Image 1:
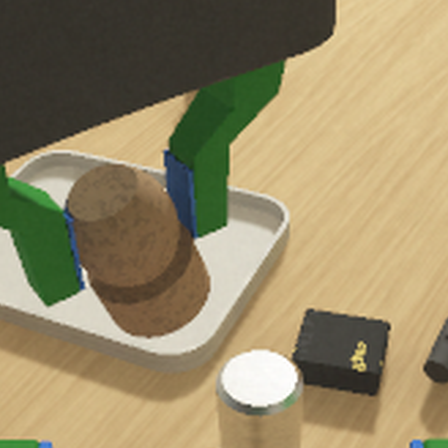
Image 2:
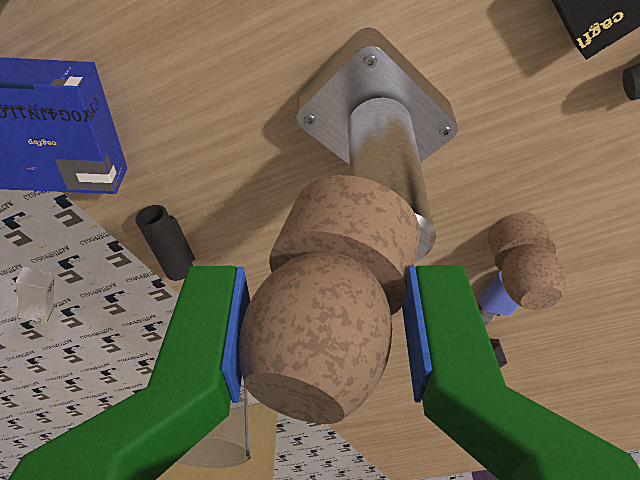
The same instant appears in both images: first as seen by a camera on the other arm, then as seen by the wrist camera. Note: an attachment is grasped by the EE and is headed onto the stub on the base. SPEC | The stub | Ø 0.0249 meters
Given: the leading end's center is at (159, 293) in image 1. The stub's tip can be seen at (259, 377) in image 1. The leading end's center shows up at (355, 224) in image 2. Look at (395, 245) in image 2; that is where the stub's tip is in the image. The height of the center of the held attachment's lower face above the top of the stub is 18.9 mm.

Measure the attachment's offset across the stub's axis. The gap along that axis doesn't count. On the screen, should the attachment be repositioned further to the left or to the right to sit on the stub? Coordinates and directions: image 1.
It should be repositioned further to the right.

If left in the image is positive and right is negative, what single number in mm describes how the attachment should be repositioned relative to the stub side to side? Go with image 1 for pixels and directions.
-26.1 mm

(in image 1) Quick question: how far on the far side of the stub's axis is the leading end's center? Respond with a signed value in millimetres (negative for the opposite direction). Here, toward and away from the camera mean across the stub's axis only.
17.6

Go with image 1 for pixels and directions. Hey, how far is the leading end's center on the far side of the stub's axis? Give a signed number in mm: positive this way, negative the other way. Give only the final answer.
17.6

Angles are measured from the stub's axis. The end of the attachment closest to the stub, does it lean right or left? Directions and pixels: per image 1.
It leans right.

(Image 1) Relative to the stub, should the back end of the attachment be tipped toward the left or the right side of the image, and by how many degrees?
Toward the right side, 13 degrees

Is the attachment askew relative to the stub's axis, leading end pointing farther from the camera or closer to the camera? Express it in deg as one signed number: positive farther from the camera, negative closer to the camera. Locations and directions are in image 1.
11

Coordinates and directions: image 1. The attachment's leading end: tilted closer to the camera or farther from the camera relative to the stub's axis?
farther
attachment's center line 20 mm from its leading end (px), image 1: (135, 250)
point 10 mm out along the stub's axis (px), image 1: (258, 352)
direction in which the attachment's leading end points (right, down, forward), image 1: [0.26, 0.47, 0.84]
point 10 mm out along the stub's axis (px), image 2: (398, 271)
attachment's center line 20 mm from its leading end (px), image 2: (331, 292)
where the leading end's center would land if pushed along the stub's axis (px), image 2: (352, 172)
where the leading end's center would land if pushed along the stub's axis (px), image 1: (165, 340)

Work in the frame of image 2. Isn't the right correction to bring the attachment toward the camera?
No

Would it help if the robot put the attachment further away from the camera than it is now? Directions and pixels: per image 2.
Yes
